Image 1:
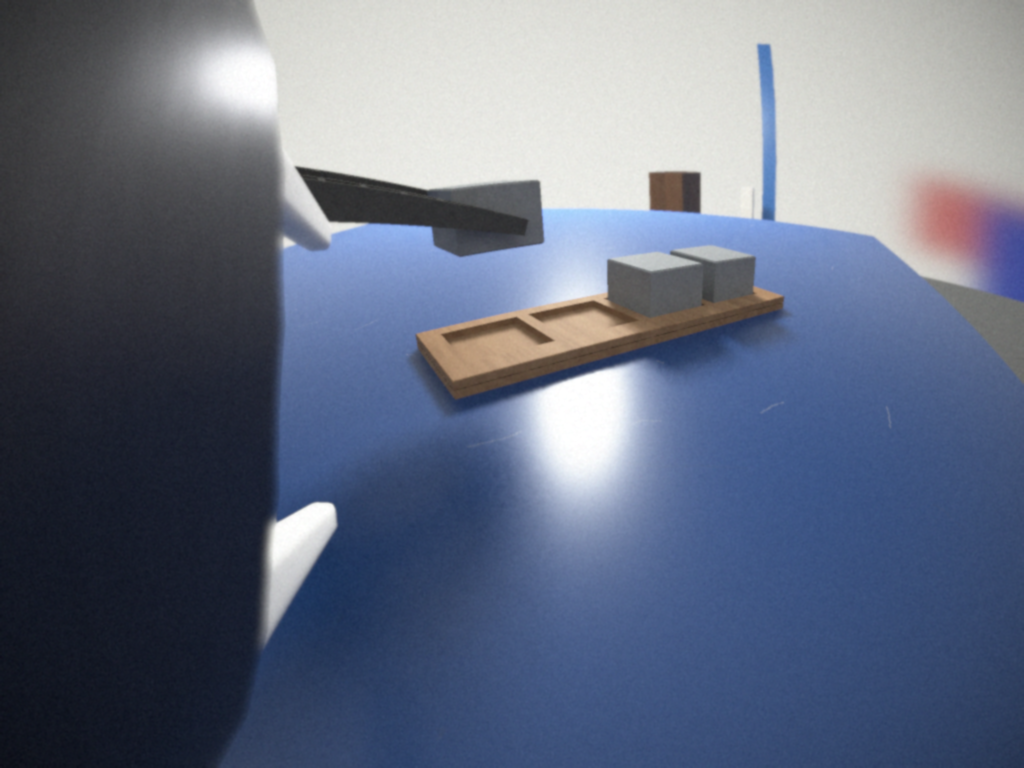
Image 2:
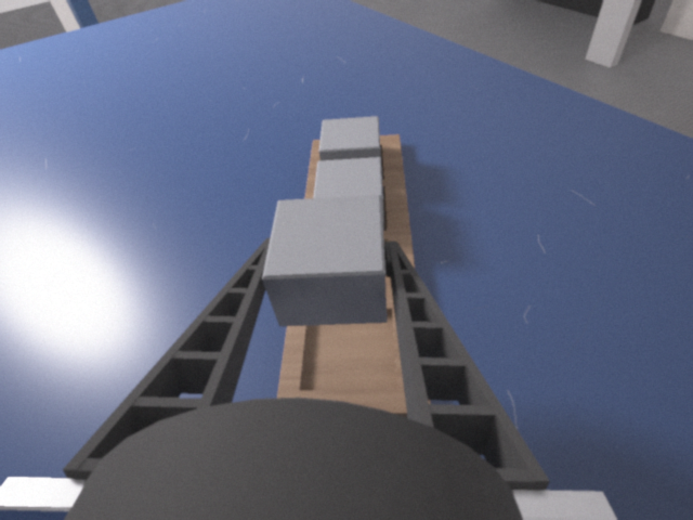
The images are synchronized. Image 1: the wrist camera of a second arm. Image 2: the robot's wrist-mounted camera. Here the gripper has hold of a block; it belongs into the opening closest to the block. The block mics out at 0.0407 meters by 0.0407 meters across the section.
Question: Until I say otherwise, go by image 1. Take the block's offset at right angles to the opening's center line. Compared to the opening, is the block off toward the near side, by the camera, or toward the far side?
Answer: Toward the far side, 1.8 mm.
